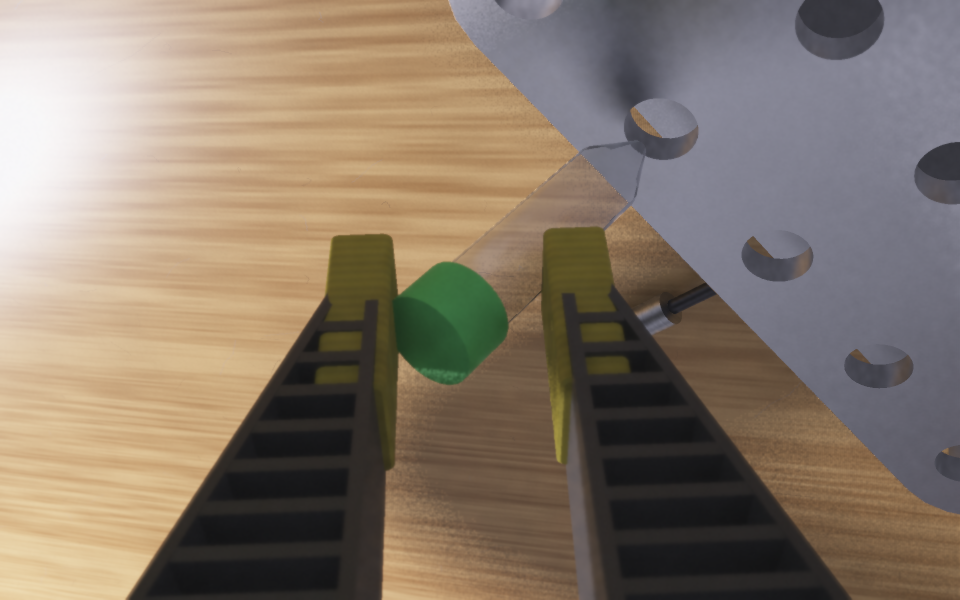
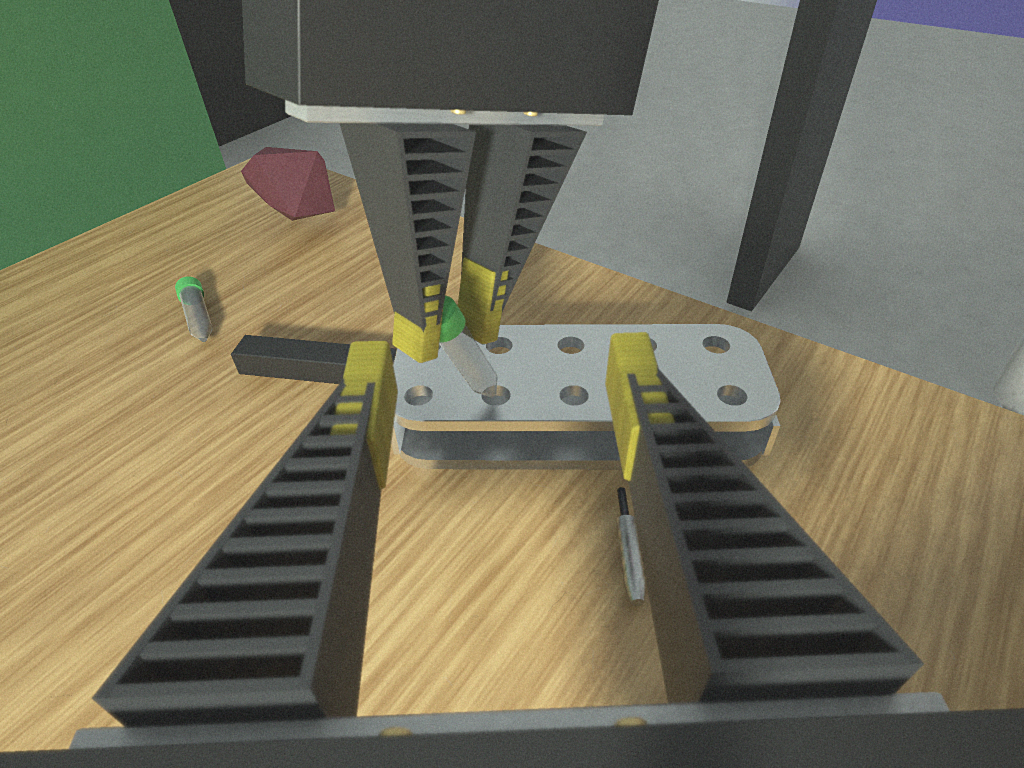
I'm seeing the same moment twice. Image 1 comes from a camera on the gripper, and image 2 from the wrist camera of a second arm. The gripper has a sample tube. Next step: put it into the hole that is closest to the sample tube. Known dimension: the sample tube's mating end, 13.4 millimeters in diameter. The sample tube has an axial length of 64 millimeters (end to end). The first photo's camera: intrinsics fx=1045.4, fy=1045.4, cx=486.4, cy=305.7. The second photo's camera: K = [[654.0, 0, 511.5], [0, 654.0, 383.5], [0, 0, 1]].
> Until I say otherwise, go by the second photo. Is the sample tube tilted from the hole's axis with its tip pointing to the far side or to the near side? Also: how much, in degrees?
far side, 11°
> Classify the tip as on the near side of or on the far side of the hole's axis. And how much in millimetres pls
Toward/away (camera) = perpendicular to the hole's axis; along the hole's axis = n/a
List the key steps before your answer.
The second photo: tip at (493, 394), hole at (496, 395)
The first photo: tip at (638, 148), hole at (660, 129)
Let g be the gap along the axis, d the offset away from the second photo's camera, and s the offset to the right in the second photo
s ≈ -1.4 mm
In the second photo it looks 0.5 mm out along the axis: 0.72 g + 0.7 d = 0.5
In the first photo it looks 4.2 mm out along the axis: 0.59 g - 0.66 d + 0.46 s = 4.2
Solving: g = 4.2 mm, d = -3.6 mm
Answer: near side, 3.6 mm
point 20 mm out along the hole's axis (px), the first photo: (644, 196)
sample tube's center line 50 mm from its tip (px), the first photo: (480, 292)
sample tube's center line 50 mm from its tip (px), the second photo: (450, 331)
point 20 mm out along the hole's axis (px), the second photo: (494, 364)
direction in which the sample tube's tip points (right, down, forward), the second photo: [0.33, 0.53, 0.78]
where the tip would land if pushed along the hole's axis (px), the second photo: (493, 400)
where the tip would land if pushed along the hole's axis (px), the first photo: (641, 135)
